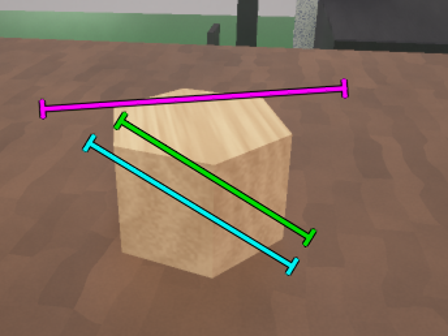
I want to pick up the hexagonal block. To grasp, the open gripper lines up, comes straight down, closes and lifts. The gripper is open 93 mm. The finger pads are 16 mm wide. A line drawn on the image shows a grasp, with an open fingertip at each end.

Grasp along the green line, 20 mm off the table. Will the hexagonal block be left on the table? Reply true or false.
false
